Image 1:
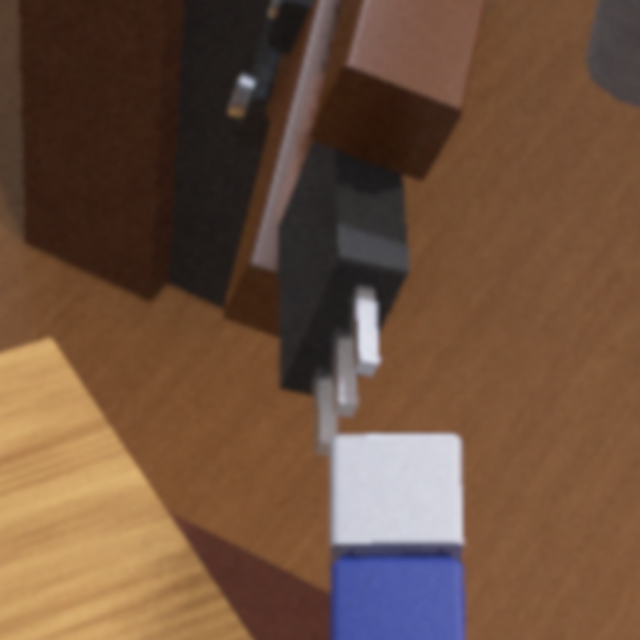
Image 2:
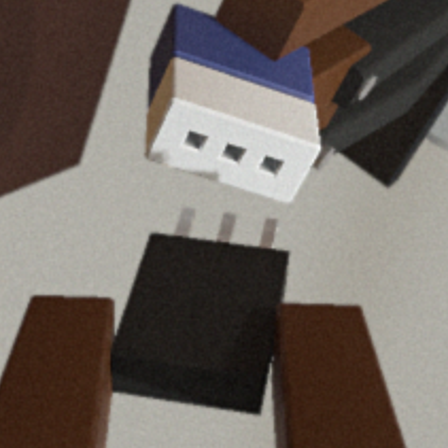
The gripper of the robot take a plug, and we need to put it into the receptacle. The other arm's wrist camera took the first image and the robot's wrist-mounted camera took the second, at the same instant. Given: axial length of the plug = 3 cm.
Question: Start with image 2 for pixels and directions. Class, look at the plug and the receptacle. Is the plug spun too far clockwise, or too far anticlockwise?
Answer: anticlockwise
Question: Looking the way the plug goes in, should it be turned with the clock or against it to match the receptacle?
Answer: With it
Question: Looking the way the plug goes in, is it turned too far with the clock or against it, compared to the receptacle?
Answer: Against it
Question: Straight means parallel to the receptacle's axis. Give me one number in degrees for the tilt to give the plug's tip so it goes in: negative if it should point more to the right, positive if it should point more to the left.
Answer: +10.0°
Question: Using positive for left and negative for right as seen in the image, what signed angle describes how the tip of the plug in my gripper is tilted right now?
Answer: -10.0°
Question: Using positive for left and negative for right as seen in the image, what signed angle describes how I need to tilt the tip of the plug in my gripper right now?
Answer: 10.0°
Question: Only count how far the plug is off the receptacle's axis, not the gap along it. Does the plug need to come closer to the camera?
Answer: Yes.
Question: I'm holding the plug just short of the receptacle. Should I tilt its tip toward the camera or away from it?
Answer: Toward the camera.
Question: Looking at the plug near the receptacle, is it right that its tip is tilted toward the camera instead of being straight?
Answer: No
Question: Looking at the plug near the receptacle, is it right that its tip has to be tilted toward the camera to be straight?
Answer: Yes
